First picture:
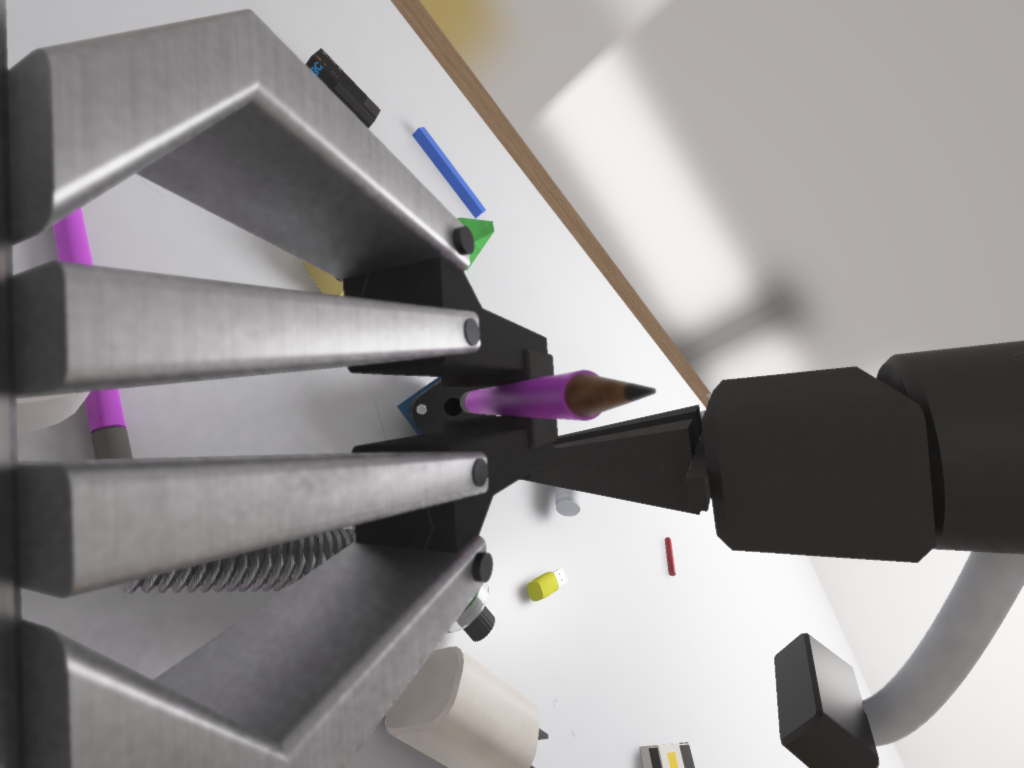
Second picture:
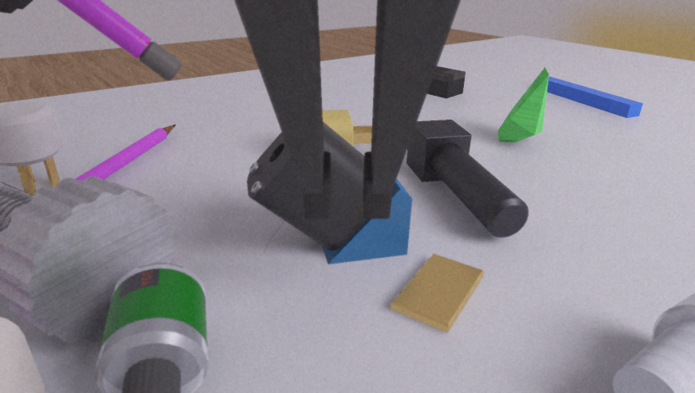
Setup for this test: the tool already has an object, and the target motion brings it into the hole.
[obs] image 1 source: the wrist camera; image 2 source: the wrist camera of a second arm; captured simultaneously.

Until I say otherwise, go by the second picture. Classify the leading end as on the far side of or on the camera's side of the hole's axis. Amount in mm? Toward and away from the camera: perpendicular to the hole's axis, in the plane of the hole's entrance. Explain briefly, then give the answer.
Leading end at [176, 73], hole at [277, 152]
Gap along the axis ≈ 44.6 mm
Pushed straight in, it lands at [278, 149]
Its miss has a component of 1.0 px away from the camera
Scale that way ≈ 0.81 px/mm
Offset = 1.0 / 0.81 = 1.2 mm
=> far side, 1.2 mm
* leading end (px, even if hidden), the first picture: [470, 402]
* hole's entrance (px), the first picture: [453, 406]
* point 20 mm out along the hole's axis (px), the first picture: [460, 406]
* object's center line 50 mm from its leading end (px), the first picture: [504, 400]
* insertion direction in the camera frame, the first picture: [-0.27, 0.05, 0.96]
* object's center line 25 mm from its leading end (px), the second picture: [106, 20]
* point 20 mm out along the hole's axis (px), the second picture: [234, 120]
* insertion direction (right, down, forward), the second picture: [0.71, 0.53, 0.47]
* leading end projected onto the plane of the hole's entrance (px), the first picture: [453, 403]
